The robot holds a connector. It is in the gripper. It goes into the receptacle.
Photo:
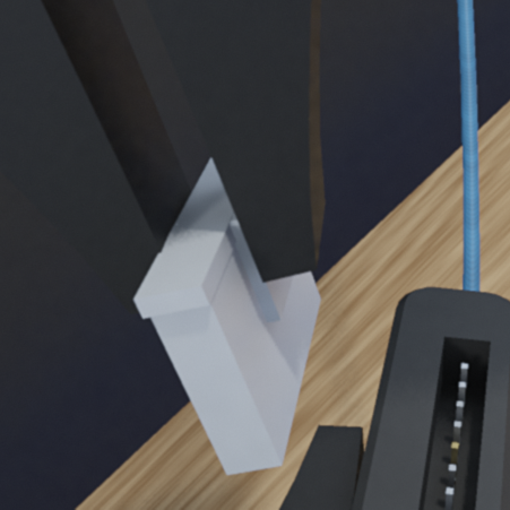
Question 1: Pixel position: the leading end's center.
(280, 378)
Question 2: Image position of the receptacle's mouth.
(457, 425)
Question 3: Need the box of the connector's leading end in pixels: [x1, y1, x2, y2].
[228, 300, 321, 477]
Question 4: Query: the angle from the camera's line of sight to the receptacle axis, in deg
39°
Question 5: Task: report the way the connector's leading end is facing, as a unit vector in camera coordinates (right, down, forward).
[0.23, 0.86, 0.46]
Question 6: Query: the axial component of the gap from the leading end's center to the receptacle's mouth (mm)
6 mm
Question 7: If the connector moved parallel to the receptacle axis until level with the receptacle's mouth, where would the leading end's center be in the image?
(284, 417)
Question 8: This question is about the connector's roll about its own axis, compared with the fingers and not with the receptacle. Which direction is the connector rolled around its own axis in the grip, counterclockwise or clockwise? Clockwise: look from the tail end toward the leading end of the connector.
Clockwise
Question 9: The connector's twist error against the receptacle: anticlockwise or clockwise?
The twist error is anticlockwise.
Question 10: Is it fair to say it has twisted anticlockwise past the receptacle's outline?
Yes
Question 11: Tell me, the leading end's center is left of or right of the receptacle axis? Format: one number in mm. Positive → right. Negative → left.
-19
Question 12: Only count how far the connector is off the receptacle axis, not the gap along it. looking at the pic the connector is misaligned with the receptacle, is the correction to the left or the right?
to the right
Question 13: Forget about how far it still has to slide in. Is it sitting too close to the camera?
No
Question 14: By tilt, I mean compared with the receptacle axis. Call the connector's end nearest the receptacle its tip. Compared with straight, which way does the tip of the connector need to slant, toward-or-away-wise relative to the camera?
Away from the camera
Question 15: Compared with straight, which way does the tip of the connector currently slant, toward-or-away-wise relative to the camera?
Toward the camera
